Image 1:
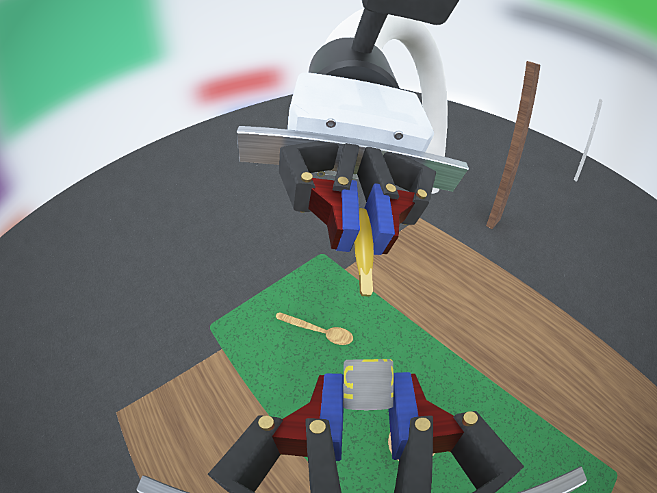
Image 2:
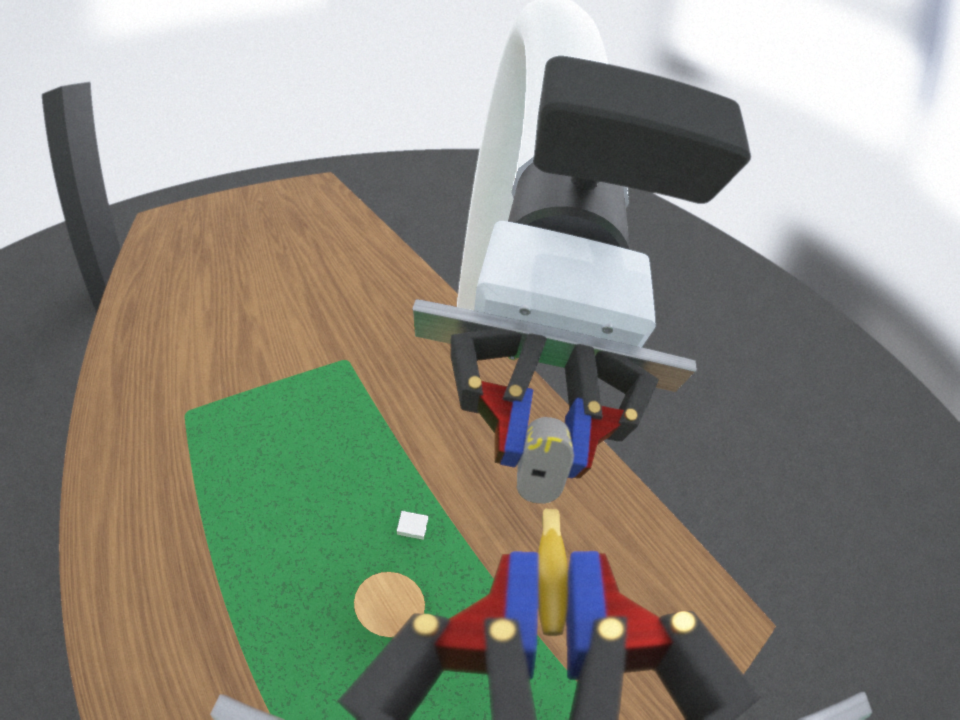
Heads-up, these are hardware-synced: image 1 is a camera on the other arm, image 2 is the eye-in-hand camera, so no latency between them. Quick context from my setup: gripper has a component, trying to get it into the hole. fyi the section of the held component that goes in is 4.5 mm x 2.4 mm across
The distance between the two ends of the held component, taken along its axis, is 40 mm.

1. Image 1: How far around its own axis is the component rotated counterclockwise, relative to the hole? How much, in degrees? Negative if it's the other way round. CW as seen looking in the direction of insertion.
10
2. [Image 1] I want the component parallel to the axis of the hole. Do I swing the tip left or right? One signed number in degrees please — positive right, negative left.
-1
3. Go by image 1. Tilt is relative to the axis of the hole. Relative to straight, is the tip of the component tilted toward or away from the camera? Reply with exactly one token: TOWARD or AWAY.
TOWARD
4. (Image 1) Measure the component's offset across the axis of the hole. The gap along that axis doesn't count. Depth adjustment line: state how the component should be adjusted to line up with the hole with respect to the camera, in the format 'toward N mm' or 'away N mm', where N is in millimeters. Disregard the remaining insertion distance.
away 2.7 mm
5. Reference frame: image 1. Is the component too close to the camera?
Yes.
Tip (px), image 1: [366, 295]
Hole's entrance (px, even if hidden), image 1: [373, 360]
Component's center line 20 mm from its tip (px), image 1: [364, 248]
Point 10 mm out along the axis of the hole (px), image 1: [373, 332]
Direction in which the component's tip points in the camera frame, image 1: [-0.02, 0.85, -0.53]
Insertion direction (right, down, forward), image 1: [-0.02, 0.91, -0.41]
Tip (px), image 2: [550, 510]
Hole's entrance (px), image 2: [538, 473]
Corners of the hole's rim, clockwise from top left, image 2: [532, 468], [546, 471], [544, 477], [530, 475]
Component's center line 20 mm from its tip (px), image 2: [552, 566]
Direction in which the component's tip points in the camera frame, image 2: [0.11, -0.41, 0.90]
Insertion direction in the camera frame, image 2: [0.10, -0.29, 0.95]
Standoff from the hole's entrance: 23.3 mm
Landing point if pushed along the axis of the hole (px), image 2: [547, 468]
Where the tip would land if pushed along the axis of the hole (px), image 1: [367, 360]
